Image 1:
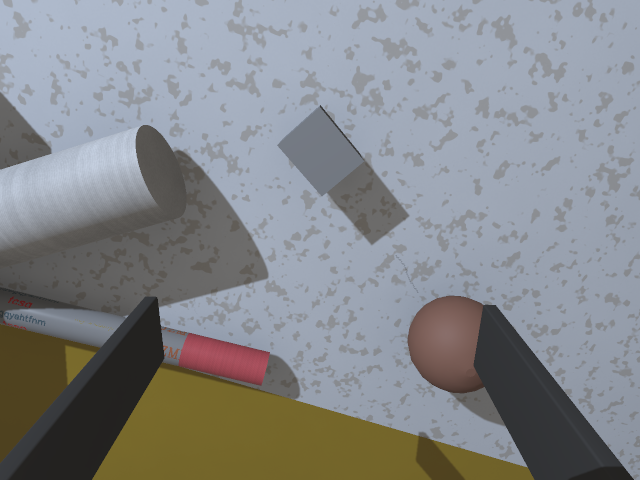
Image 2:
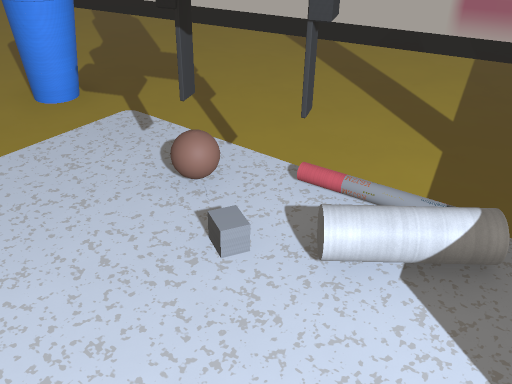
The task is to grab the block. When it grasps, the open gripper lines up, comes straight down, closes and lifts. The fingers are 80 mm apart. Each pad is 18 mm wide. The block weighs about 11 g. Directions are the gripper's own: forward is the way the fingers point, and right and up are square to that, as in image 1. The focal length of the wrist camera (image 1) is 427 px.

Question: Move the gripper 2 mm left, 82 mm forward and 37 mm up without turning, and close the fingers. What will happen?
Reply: It's held firmly, and lifts cleanly.

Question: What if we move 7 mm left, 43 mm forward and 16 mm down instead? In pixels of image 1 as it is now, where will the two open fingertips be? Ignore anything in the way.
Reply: [190, 303] and [411, 309]

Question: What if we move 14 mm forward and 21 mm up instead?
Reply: [172, 231] and [471, 238]

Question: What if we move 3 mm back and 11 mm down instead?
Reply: [162, 371] and [474, 378]

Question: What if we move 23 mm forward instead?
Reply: [189, 287] and [451, 293]

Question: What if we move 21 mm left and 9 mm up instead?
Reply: [74, 294] and [396, 302]

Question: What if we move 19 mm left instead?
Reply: [87, 326] and [401, 333]

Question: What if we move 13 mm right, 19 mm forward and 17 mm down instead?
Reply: [230, 344] and [489, 350]
